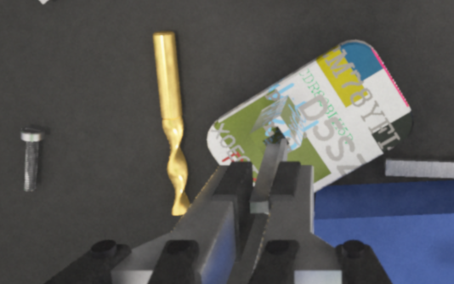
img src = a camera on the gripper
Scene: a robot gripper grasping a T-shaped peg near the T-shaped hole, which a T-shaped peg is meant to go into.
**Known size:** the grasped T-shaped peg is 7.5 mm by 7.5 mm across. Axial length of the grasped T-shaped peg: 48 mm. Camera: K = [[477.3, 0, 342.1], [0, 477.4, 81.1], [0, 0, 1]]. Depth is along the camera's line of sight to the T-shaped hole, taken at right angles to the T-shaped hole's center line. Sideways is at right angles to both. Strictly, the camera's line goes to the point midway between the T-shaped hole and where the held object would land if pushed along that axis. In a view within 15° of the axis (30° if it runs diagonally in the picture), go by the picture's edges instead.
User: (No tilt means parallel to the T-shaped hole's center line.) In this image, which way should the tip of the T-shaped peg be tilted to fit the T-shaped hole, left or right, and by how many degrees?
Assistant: Right, 2 degrees
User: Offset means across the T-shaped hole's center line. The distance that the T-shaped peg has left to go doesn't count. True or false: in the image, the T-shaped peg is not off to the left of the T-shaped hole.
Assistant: True
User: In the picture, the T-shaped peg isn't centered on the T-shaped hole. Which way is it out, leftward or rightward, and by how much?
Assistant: Rightward, 1.9 mm
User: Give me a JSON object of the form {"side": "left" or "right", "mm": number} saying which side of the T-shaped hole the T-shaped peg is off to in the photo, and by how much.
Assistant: {"side": "right", "mm": 1.9}
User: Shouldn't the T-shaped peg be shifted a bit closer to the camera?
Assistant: Yes
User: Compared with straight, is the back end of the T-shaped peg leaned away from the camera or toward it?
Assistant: Toward the camera
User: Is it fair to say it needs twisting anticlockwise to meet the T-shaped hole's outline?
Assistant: Yes
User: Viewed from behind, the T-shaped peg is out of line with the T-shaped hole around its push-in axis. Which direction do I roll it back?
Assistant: Counterclockwise
